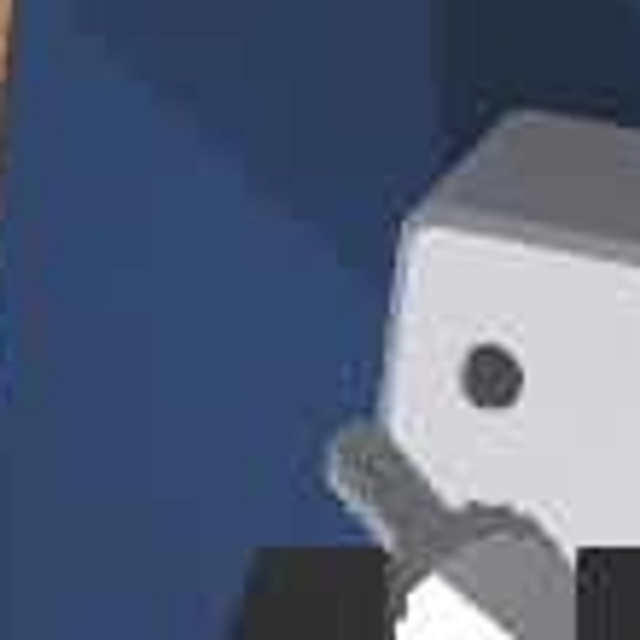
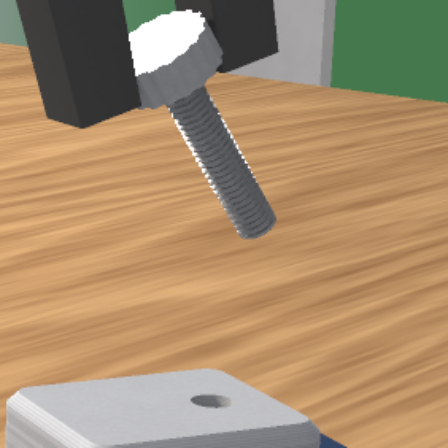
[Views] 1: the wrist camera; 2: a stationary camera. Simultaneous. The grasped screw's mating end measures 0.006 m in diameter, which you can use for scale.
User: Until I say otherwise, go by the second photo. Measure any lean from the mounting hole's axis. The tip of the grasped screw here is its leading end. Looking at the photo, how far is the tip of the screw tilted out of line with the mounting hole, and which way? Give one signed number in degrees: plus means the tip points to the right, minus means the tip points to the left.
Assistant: 27°
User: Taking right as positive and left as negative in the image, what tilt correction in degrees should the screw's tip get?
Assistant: -27°
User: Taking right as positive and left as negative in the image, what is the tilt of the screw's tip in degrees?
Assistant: 27°
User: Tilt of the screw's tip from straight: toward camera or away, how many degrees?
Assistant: Away, 24°
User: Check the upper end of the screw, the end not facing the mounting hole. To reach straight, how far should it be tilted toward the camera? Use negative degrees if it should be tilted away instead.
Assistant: -24°
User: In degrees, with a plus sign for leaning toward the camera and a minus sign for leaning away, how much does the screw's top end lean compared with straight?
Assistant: +24°
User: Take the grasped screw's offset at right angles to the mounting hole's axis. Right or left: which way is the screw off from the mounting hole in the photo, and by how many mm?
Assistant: Right, 5 mm
